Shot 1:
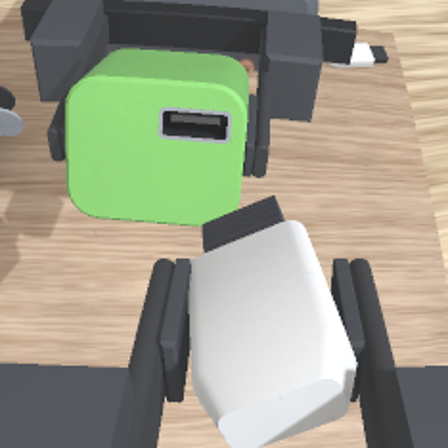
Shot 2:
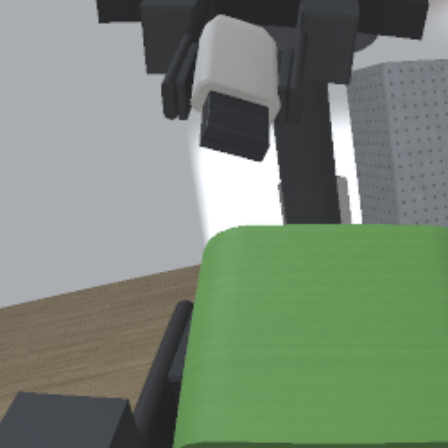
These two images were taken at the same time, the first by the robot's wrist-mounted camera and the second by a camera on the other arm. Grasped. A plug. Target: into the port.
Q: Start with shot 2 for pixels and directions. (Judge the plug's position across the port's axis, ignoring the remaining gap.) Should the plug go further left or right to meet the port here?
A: right
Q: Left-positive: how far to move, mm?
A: -9.2 mm
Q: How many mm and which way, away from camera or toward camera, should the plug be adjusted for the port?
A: 6.8 mm toward the camera.
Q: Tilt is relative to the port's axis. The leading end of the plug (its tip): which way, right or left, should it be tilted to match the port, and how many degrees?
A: Left, 6°
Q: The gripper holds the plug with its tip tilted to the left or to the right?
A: The tip is tilted to the right.
